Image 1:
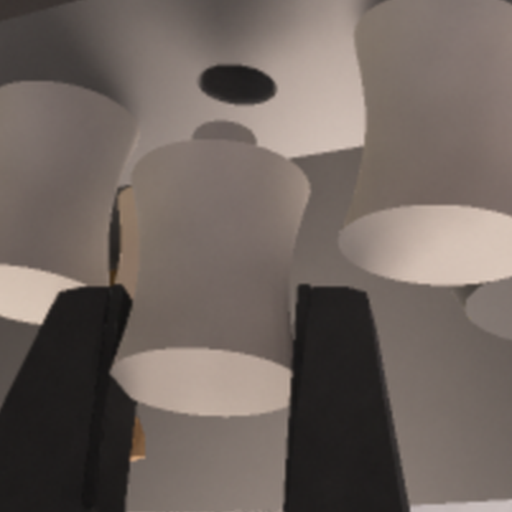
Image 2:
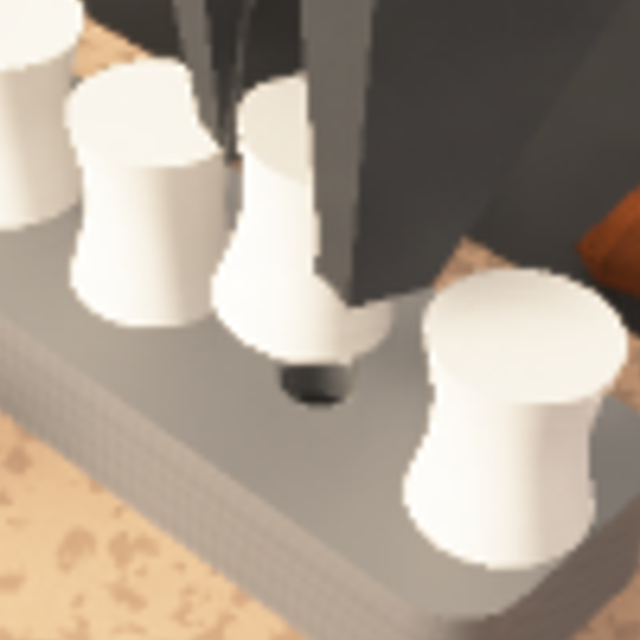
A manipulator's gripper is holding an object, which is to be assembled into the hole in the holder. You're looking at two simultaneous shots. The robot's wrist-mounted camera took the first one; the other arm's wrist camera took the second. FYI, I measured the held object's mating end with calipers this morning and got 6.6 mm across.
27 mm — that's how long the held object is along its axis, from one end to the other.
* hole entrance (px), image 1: (237, 85)
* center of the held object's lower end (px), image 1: (224, 137)
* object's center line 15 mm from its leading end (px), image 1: (214, 270)
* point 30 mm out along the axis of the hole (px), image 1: (204, 369)
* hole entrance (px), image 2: (317, 377)
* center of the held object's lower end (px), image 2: (296, 340)
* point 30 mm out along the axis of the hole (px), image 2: (333, 138)
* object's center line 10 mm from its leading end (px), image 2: (310, 265)
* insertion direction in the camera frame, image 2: [-0.01, 0.74, 0.67]
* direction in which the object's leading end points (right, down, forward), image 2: [-0.09, 0.72, 0.68]
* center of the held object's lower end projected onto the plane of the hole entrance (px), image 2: (294, 376)
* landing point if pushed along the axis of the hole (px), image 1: (230, 95)
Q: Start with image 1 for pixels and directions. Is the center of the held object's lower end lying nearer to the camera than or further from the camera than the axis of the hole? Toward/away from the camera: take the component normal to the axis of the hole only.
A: further
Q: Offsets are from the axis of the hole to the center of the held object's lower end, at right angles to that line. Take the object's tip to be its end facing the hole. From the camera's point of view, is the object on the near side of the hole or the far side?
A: The far side.
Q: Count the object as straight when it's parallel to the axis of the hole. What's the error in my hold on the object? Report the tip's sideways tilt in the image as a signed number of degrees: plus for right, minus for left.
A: -2°
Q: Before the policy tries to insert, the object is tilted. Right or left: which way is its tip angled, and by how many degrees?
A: Left, 2 degrees
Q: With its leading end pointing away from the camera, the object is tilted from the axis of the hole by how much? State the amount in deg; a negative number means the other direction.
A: 5
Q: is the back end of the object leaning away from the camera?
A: no
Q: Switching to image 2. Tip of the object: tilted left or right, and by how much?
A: Left by 5°
